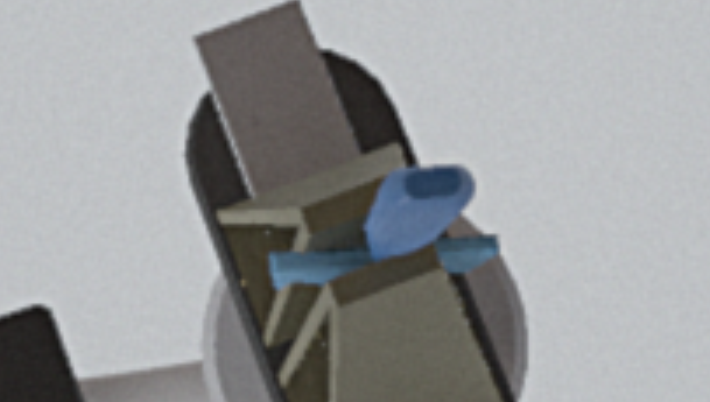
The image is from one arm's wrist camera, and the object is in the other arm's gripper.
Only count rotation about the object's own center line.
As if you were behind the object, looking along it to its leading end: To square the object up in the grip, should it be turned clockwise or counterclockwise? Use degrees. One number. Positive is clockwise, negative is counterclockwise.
15.9

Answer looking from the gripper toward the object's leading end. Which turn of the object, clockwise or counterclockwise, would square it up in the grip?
Clockwise

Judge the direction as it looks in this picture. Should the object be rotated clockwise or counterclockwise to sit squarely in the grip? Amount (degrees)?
15.9° counterclockwise

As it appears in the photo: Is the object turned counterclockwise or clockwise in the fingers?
Clockwise
